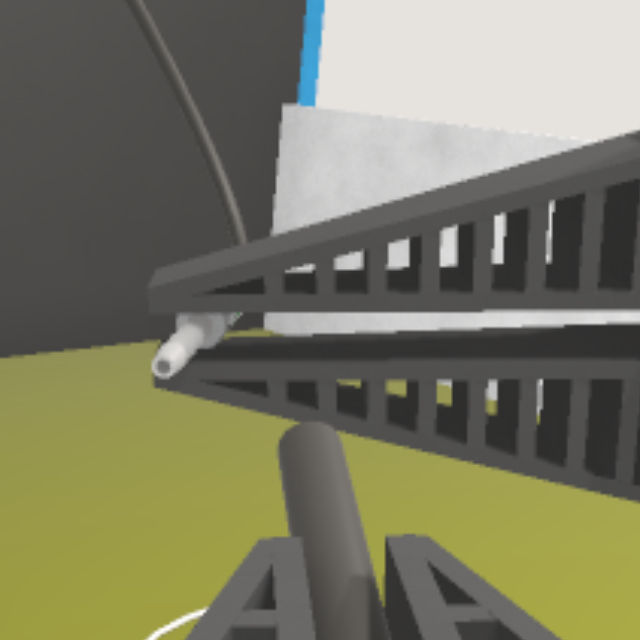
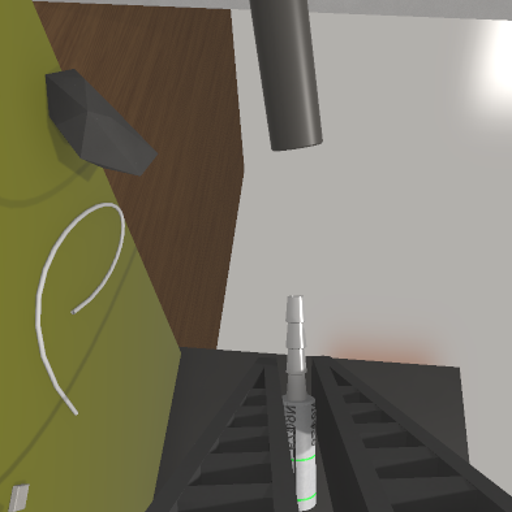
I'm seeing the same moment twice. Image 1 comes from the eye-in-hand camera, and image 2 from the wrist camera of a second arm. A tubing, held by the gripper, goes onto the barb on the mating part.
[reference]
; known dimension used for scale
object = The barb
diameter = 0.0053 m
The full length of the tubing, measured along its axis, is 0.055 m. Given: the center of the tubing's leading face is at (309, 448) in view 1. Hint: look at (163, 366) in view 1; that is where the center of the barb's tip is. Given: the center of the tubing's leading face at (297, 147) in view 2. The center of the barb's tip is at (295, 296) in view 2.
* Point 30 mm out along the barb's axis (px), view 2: (294, 174)

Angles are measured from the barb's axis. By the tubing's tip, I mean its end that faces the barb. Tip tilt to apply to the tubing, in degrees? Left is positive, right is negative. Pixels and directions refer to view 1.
-14°

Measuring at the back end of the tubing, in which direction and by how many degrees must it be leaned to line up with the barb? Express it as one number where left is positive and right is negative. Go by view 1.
+14°
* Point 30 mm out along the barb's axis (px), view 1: (109, 427)

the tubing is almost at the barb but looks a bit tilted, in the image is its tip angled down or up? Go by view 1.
its tip is angled up.

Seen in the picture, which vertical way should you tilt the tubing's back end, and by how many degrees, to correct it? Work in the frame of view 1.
Up, 8°
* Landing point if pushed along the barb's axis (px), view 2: (298, 311)

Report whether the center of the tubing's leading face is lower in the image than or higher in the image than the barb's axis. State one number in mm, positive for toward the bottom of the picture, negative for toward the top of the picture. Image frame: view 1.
1.3
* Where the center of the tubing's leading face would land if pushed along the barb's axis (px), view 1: (336, 383)
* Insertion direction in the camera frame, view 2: [0.02, 0.99, 0.13]
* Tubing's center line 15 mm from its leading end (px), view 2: (285, 56)

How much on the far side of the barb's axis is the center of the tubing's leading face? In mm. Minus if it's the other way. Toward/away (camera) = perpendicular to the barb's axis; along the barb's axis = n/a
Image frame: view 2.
-30.3

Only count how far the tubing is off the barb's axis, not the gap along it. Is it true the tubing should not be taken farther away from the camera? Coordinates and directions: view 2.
No
